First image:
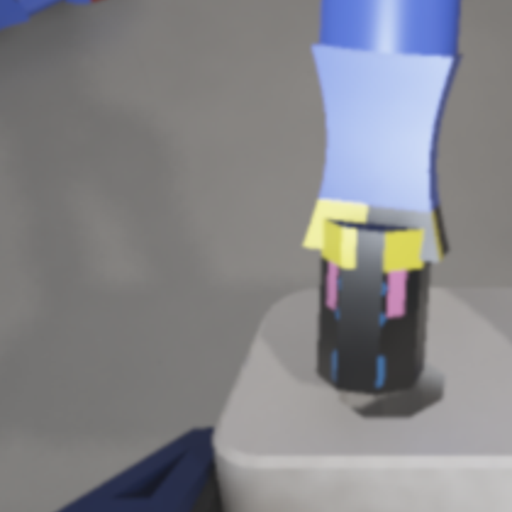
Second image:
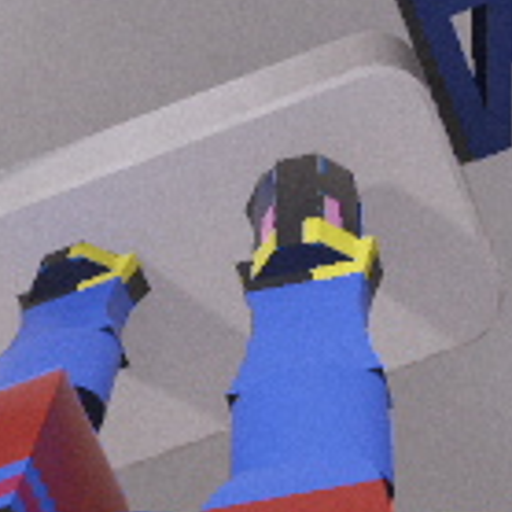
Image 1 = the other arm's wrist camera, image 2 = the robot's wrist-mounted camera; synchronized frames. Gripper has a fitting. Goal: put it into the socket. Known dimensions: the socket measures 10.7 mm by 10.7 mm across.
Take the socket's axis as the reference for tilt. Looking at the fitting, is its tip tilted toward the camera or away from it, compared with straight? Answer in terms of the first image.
toward

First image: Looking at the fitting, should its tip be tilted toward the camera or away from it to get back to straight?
away

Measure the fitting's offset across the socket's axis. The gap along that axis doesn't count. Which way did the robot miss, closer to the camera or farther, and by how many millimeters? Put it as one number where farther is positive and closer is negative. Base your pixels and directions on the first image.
-1.8 mm

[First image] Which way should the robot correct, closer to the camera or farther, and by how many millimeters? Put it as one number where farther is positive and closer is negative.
+1.8 mm

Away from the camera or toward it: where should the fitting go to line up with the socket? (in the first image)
Away from it

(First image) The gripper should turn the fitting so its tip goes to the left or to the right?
So the tip goes to the right.

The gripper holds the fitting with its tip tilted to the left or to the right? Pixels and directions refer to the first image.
The tip is tilted to the left.

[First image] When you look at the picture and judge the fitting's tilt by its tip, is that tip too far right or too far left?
The tip is too far left.

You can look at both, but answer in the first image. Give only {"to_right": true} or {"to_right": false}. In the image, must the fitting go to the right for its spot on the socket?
{"to_right": true}

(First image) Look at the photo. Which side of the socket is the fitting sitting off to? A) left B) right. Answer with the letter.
A

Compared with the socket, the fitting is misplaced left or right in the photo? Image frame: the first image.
Left
